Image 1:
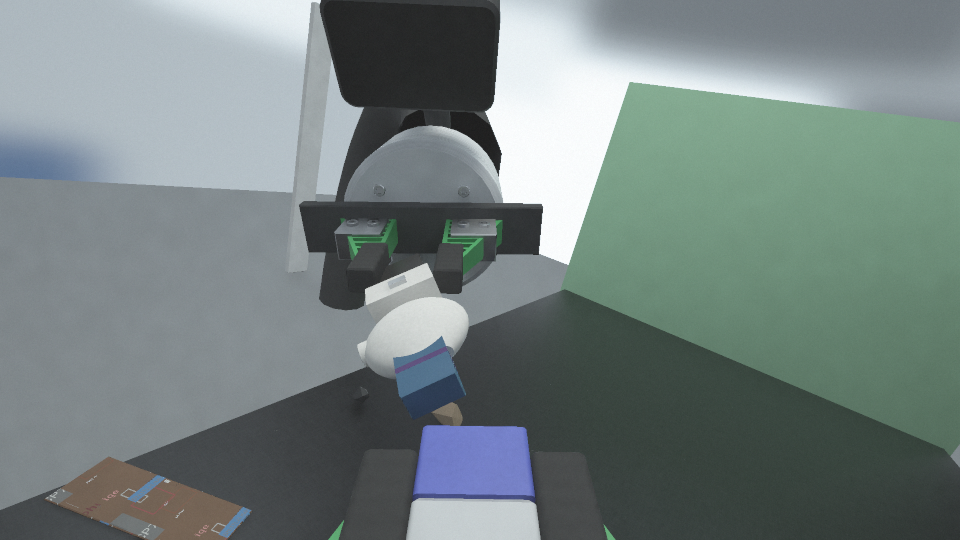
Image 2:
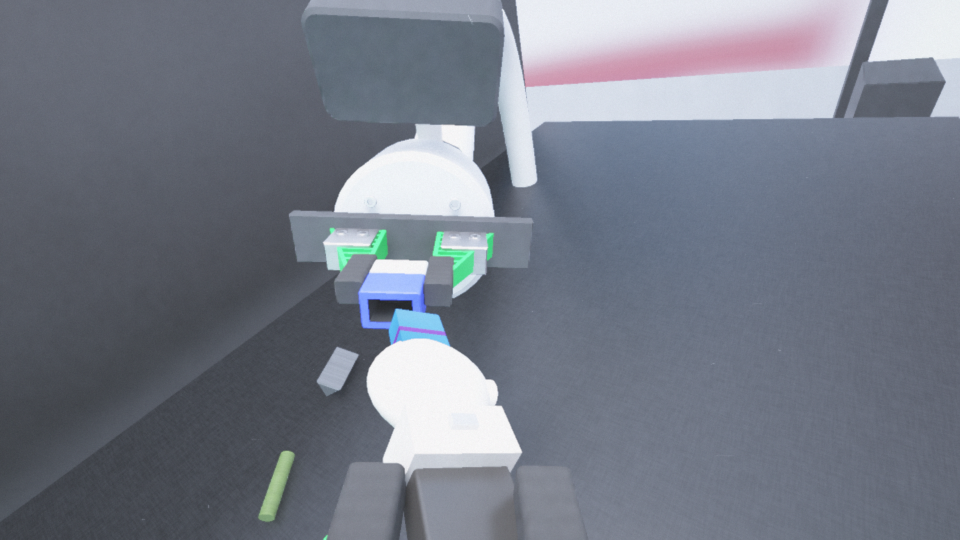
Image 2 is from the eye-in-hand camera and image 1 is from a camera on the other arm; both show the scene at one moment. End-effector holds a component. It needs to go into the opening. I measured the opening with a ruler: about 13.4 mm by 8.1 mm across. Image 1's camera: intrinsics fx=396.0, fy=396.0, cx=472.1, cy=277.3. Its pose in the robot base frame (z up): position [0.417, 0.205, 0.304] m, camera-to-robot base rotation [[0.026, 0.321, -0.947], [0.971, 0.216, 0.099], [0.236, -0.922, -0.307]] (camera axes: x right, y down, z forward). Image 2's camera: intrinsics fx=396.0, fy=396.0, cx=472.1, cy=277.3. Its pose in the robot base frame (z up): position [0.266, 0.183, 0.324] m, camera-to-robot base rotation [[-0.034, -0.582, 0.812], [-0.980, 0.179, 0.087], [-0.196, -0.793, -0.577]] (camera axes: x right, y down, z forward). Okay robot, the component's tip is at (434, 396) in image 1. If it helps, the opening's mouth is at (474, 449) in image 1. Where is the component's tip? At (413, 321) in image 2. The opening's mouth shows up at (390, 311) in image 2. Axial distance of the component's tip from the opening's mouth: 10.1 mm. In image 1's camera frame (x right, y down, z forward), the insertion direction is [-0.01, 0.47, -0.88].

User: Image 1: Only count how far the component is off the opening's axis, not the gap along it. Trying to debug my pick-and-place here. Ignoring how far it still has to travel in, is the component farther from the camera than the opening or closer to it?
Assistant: Closer
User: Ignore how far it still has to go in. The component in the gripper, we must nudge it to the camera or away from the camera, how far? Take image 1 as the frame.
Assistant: Away from the camera, 2.4 mm.
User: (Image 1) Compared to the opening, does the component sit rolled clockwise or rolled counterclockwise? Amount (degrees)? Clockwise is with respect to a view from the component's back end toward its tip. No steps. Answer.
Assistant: Clockwise, 18.6°
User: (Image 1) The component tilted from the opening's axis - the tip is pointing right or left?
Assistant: Right
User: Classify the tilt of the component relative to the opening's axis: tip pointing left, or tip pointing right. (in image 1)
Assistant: Right
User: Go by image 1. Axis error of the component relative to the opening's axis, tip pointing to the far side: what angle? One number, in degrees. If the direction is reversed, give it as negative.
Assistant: -5.6
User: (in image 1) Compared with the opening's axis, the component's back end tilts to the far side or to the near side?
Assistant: Far side
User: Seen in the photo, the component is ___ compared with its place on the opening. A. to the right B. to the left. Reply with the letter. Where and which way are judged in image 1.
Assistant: B
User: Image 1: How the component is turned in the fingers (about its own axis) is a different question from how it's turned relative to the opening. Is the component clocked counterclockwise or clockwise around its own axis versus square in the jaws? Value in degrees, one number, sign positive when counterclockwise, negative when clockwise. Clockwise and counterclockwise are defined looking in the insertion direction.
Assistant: -19.2
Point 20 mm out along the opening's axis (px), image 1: (475, 375)
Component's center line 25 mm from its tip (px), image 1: (416, 334)
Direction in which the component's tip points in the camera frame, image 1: [0.27, 0.39, -0.88]
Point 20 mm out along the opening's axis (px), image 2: (376, 351)
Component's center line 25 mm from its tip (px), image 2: (431, 387)
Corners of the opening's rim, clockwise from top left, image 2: (367, 298), (412, 300), (413, 323), (369, 322)
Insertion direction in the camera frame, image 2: [0.00, -0.44, 0.90]
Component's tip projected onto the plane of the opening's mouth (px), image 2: (418, 303)
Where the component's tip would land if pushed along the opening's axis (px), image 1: (428, 437)
